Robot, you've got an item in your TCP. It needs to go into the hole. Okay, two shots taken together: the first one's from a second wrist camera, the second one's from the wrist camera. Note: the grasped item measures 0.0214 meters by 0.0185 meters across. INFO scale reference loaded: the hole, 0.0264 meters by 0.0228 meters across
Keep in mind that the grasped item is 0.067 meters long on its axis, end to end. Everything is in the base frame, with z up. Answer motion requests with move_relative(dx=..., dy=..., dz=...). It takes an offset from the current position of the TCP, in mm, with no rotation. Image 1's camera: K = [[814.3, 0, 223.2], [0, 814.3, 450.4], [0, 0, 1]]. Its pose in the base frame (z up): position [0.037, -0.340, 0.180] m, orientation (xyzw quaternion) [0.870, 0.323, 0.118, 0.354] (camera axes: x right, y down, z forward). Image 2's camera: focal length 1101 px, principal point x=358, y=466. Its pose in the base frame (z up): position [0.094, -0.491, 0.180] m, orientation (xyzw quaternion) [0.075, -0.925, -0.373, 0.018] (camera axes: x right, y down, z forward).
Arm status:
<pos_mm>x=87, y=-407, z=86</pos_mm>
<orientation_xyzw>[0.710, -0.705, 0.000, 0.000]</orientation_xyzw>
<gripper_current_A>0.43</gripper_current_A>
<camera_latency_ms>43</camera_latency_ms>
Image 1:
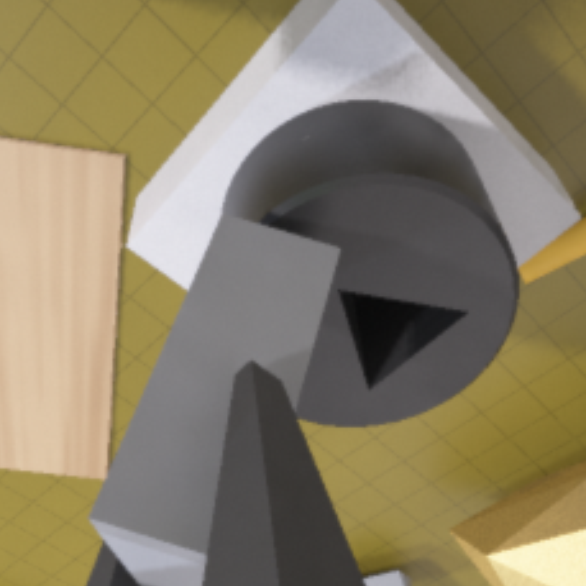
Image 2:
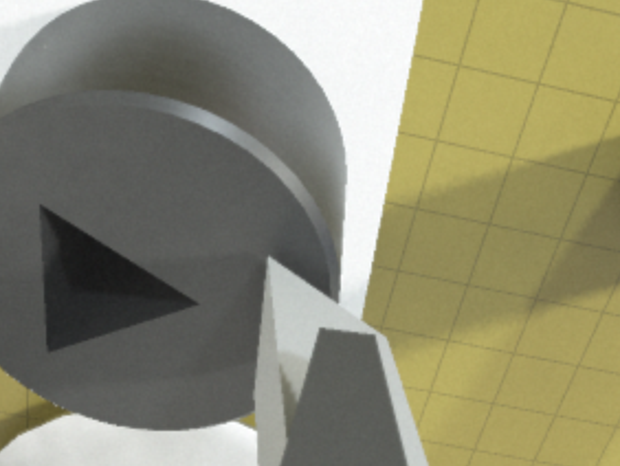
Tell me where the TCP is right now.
x=87, y=-407, z=86

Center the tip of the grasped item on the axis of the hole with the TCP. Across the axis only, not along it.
move_relative(dx=31, dy=1, dz=0)

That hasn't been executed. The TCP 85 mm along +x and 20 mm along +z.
move_relative(dx=85, dy=0, dz=20)
